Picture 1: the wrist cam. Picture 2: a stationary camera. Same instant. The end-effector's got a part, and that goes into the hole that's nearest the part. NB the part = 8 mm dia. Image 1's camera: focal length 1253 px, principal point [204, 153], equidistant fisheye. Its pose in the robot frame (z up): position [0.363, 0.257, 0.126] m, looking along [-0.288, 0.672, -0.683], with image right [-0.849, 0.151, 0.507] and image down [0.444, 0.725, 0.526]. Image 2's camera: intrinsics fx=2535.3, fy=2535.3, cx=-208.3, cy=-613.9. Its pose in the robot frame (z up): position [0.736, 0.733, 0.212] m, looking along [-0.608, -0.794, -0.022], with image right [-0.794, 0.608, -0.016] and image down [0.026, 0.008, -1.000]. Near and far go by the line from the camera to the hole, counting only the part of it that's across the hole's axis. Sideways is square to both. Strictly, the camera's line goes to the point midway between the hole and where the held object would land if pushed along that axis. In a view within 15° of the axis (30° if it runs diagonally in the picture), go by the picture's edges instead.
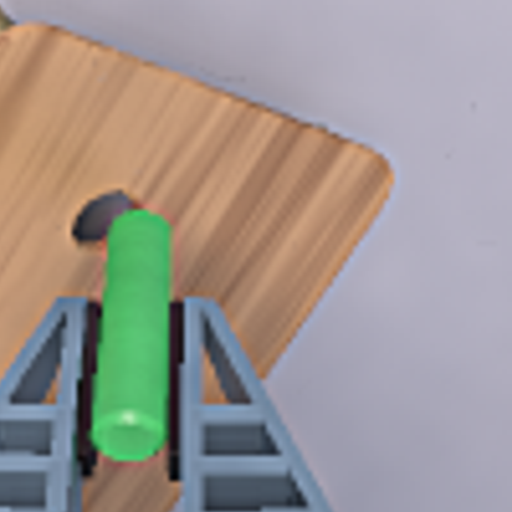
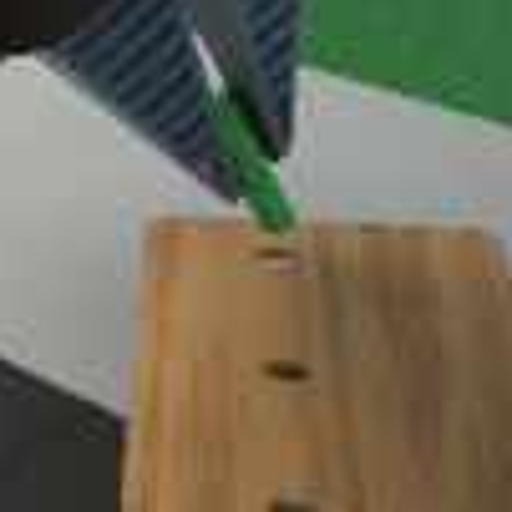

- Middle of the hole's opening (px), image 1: [106, 224]
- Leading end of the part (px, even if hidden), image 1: [141, 230]
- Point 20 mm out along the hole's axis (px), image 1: [183, 319]
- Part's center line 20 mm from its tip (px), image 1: [134, 342]
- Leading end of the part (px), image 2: [280, 224]
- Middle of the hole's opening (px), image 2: [279, 255]
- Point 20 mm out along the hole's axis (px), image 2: [278, 161]
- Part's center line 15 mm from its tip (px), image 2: [249, 169]
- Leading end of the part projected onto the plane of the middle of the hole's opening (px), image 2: [280, 250]
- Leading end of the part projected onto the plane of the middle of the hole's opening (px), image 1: [120, 206]
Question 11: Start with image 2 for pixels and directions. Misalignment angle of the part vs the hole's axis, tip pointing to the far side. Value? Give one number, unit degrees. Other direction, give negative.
18.3
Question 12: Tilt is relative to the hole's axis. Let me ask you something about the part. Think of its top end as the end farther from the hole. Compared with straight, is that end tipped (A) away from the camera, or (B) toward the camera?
B
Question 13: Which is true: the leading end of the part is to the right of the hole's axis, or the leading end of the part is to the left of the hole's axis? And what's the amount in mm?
Right, 0.3 mm
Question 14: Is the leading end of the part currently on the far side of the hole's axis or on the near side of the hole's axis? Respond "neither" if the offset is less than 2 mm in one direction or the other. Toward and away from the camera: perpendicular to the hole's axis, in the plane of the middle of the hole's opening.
Far side
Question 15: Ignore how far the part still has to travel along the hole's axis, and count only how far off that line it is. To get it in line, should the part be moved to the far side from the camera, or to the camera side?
To the camera side, 3.0 mm.
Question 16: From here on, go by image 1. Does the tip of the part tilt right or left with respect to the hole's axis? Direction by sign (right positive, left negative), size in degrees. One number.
26.0
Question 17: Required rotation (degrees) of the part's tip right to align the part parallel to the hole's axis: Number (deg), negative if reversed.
-26.0
